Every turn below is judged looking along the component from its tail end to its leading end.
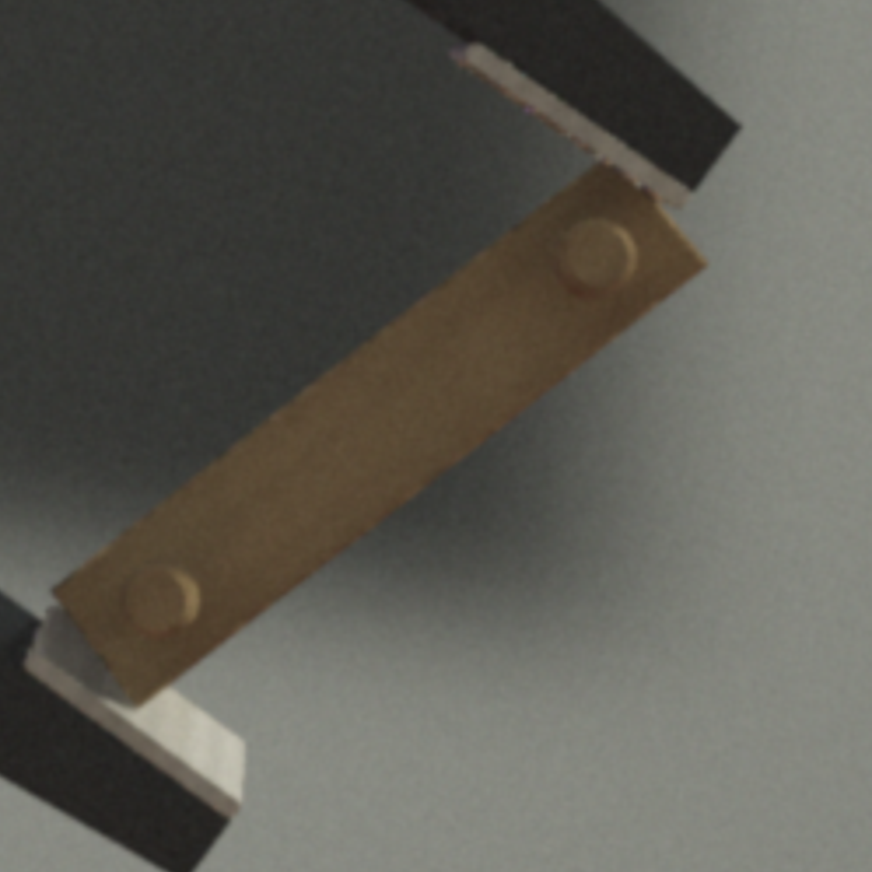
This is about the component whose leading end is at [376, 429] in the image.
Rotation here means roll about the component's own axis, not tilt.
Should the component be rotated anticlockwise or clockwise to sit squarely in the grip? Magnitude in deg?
16° clockwise
